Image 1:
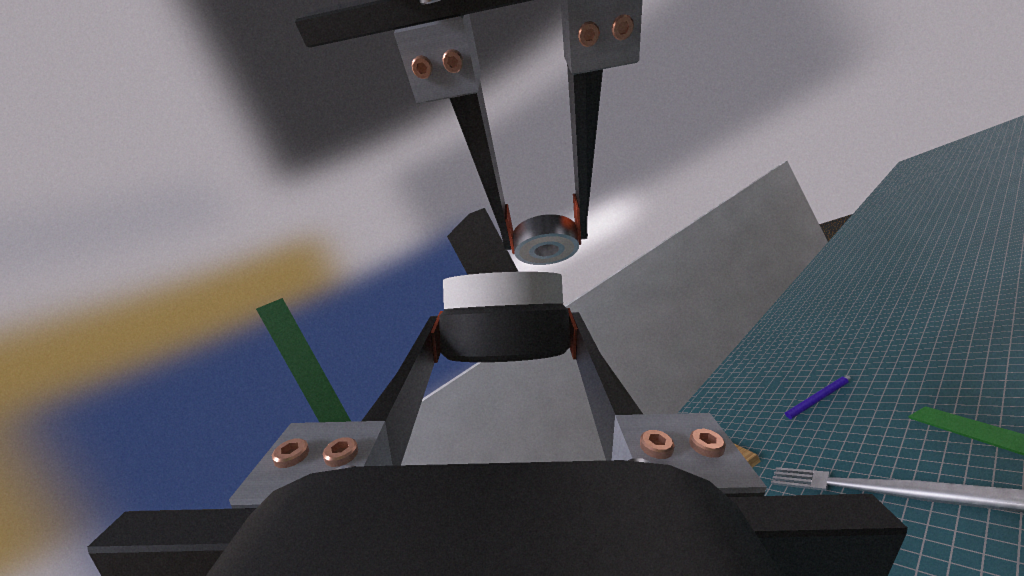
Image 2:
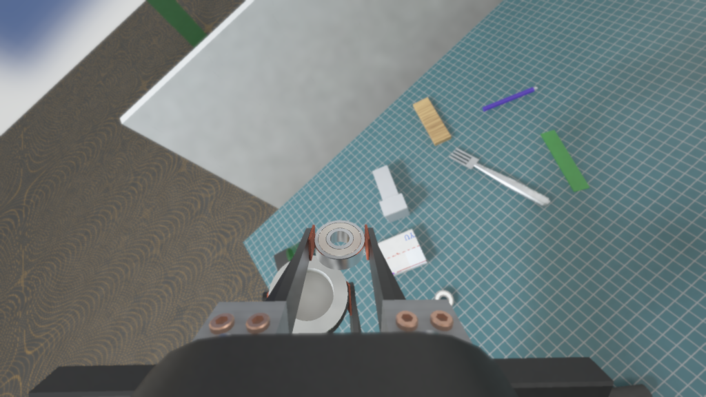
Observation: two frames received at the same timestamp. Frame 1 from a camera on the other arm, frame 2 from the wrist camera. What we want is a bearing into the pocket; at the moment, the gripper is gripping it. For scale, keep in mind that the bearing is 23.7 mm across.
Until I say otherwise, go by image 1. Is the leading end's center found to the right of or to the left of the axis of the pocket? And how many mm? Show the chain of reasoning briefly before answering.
Leading end at (546, 250), pocket at (502, 278)
Gap along the axis ≈ 11.1 mm
Pushed straight in, it lands at (548, 280)
Its miss has a component of 45.5 px to the right
Scale that way ≈ 2.93 px/mm
Offset = 45.5 / 2.93 = 15.5 mm
=> 15.5 mm right

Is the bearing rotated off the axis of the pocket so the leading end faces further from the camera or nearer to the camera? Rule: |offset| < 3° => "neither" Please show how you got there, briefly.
Leading end at (546, 250)
10 mm back along its center line: (543, 227)
If it were straight, that would be at (545, 223)
The difference has a component of 2.0 px further from the camera
At about 0.63 px/mm, that's 2.0 / 0.63 = 3.2 mm
Its rear end leans asin(3.2 / 10) = 19° that way, so its leading end points nearer to the camera
=> Nearer

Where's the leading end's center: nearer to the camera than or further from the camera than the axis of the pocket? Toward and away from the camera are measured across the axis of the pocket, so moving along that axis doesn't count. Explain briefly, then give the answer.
Leading end at (546, 250), pocket at (502, 278)
Gap along the axis ≈ 11.1 mm
Pushed straight in, it lands at (548, 280)
Its miss has a component of 4.4 px further from the camera
Scale that way ≈ 0.25 px/mm
Offset = 4.4 / 0.25 = 17.6 mm
=> Further

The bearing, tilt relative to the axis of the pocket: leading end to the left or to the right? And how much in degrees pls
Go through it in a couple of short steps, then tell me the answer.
Leading end at (546, 250)
10 mm back along its center line: (543, 227)
If it were straight, that would be at (545, 223)
The difference has a component of 1.2 px to the left
At about 2.7 px/mm, that's 1.2 / 2.7 = 0.4 mm
Its rear end leans asin(0.4 / 10) = 2° that way, so its leading end points to the right
=> 2° right

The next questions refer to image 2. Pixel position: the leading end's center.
(340, 248)

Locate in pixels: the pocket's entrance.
(308, 293)

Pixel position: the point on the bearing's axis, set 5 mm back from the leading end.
(339, 242)

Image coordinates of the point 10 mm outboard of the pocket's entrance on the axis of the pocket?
(307, 289)

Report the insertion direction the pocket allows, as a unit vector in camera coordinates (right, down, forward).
[-0.10, 0.50, 0.86]

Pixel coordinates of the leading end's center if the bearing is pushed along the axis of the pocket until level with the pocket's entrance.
(338, 256)

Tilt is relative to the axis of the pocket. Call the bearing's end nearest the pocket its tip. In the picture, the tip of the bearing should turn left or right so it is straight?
left

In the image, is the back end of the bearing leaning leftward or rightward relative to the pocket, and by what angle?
Leftward, 4°
